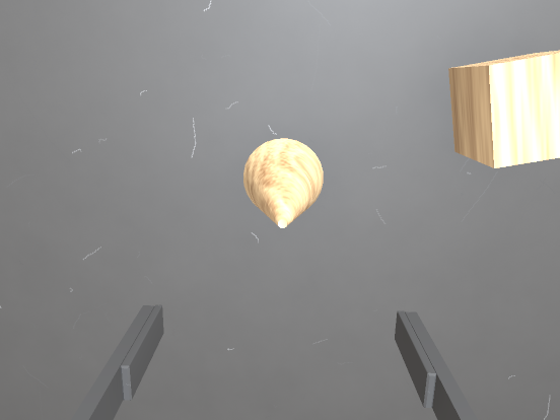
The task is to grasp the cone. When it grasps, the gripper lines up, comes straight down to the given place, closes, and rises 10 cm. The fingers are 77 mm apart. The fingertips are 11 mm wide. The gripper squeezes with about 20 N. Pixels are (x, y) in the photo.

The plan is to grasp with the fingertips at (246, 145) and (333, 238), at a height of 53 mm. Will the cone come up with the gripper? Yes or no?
Yes
